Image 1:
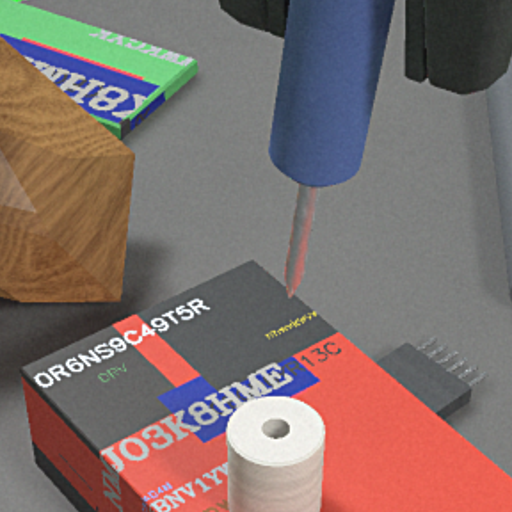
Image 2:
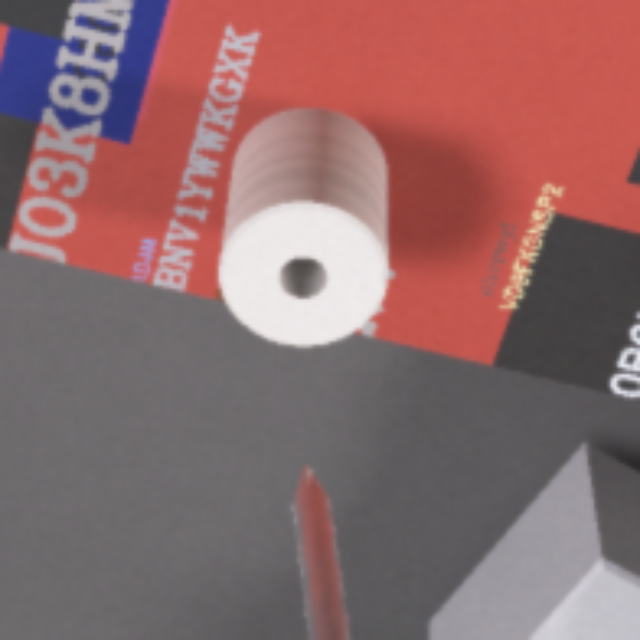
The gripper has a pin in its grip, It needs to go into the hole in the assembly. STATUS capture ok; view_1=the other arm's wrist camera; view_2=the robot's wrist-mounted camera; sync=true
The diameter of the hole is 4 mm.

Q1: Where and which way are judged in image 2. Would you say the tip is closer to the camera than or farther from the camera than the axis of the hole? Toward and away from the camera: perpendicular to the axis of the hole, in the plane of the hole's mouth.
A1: closer
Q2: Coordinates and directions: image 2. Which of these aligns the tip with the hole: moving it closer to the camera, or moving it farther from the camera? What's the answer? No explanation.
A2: farther
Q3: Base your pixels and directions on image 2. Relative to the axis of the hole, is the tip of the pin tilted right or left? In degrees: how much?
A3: left, 7°
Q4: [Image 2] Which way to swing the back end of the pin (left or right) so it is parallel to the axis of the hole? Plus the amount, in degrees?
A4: left, 7°
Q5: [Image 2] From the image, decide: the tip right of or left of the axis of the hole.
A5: right
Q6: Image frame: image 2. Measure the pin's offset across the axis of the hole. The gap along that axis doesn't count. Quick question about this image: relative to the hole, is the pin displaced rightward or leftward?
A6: It's displaced rightward.
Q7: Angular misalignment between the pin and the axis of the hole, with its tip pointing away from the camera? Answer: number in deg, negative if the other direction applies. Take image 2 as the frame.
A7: 1
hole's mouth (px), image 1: (276, 428)
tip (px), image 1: (289, 296)
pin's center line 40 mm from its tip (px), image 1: (338, 24)
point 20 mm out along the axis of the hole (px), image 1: (278, 319)
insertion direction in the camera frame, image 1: [-0.04, 0.69, 0.72]
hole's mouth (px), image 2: (303, 277)
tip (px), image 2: (306, 467)
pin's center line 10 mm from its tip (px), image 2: (320, 570)
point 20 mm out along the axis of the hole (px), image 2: (292, 440)
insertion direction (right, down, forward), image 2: [-0.01, -0.37, 0.93]
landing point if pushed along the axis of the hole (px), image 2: (317, 269)
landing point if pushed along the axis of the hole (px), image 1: (286, 428)
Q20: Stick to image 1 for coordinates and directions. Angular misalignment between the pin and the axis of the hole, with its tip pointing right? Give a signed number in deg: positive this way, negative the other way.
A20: -6
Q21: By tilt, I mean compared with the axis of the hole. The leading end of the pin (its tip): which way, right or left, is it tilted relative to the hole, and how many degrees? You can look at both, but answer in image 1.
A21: Left, 6°
